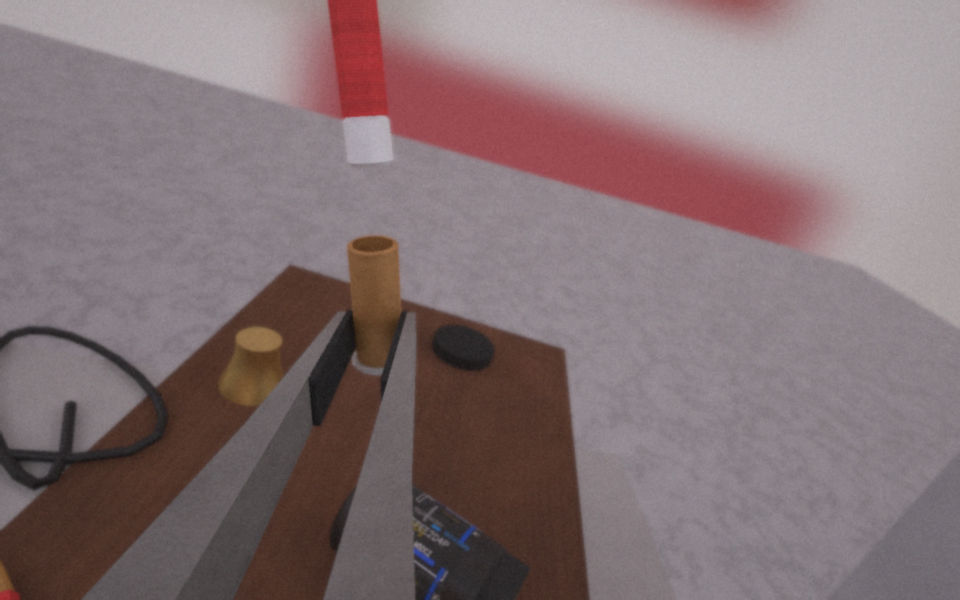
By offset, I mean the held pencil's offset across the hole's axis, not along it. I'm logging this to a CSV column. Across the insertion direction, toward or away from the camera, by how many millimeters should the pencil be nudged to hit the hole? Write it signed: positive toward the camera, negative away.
-11.9
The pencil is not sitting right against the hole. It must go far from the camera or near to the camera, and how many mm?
Far from the camera, by 11.9 mm.
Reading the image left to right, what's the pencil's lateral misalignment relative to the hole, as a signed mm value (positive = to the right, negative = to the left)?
+1.0 mm
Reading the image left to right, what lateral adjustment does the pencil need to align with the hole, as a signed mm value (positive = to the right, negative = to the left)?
-1.0 mm
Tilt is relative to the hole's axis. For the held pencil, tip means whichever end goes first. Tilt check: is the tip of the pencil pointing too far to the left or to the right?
right
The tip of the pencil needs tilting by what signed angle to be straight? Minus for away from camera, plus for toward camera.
-9°
